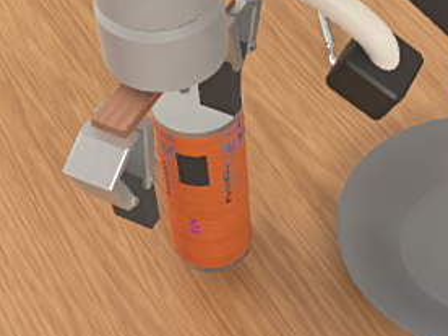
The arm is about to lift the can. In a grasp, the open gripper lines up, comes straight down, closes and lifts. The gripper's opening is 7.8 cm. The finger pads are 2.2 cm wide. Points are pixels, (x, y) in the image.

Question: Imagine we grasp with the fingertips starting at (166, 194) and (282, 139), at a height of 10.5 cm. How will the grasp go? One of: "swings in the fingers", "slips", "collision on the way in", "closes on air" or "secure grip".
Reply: slips
